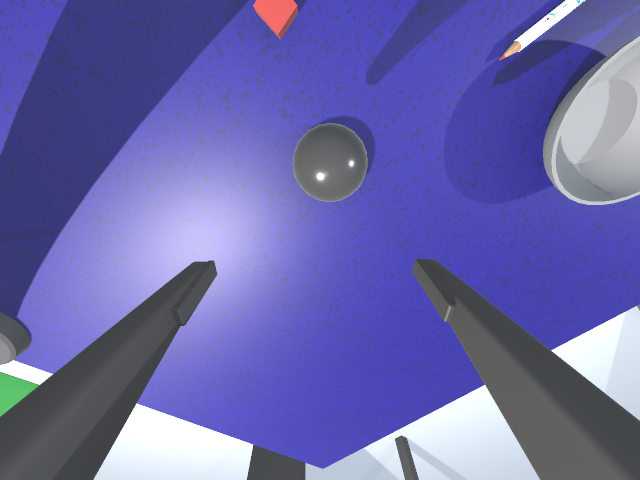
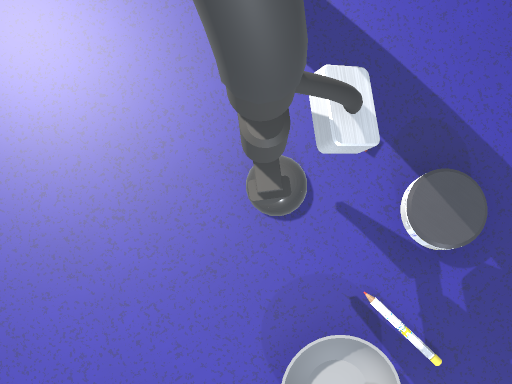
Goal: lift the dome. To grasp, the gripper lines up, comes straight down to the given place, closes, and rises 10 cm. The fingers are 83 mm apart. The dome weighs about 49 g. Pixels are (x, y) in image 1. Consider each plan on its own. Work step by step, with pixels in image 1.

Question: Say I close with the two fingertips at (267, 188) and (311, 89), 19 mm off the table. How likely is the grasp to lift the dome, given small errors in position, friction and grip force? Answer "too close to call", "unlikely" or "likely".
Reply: Way in: clear.
Between the pads: nothing. They close 9 mm to the side of it.
Answer: unlikely

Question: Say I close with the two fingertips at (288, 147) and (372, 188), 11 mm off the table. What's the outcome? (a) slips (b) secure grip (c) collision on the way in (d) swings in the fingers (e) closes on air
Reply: Way in: clear.
The fingers overlap it by 23 mm from their tips.
Width at the pads: 63 mm
Once gripped, the pads press on it about 20° from head-on.
Weight: about 49 g
Center of mass: (330, 166), 1 mm horizontally from the middle of where it's gripped
The pads can hold that.
Answer: b
